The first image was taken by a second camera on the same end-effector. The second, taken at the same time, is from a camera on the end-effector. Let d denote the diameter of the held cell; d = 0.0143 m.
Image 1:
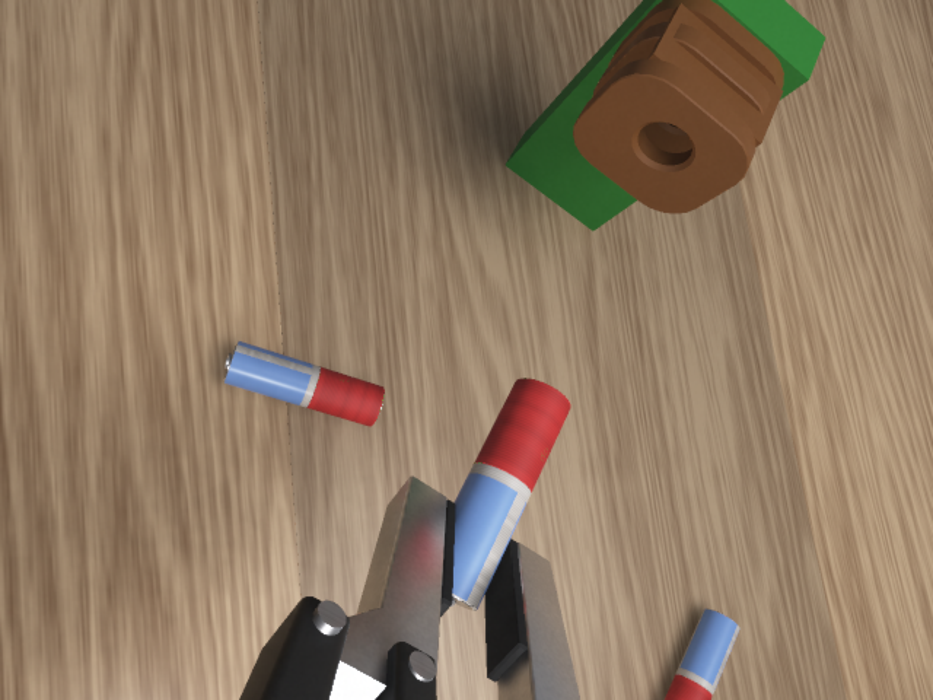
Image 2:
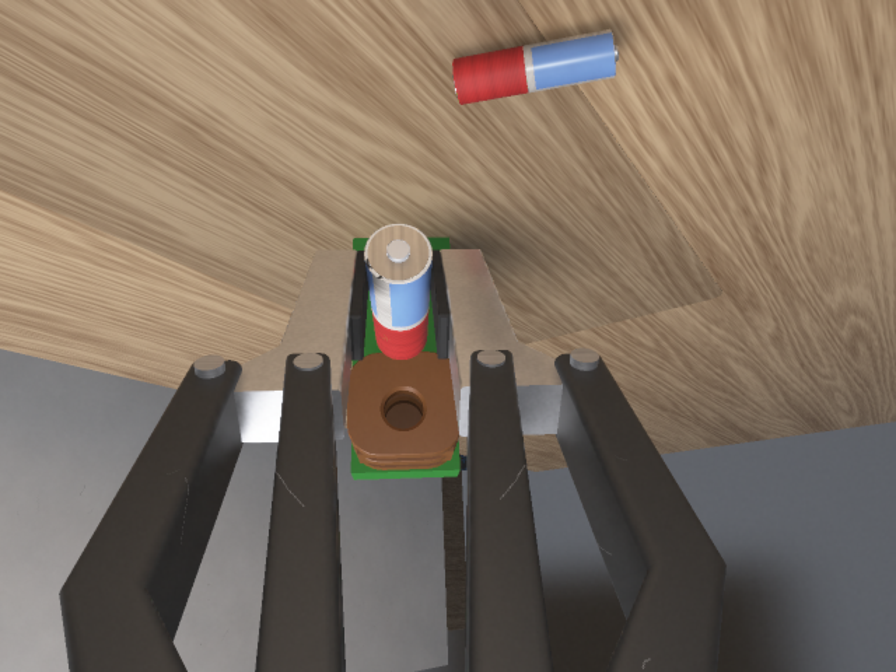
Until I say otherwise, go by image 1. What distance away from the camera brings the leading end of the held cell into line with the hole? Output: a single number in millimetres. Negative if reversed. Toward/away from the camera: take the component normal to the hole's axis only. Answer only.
0.5
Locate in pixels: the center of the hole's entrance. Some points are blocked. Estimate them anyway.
(663, 147)
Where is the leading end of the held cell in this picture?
(543, 394)
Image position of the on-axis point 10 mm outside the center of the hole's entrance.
(650, 173)
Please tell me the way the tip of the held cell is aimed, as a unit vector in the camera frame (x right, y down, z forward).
[0.44, -0.81, 0.38]
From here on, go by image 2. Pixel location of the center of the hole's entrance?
(403, 408)
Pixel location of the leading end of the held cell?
(401, 336)
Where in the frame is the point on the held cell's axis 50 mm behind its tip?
(398, 252)
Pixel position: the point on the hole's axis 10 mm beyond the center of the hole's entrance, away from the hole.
(403, 402)
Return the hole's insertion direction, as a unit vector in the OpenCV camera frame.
[-0.06, 0.35, 0.94]
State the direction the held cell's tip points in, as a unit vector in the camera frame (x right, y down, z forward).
[-0.05, 0.35, 0.94]
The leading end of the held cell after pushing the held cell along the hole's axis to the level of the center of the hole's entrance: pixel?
(403, 409)
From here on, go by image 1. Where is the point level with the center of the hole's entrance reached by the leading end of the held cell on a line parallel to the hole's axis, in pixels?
(664, 146)
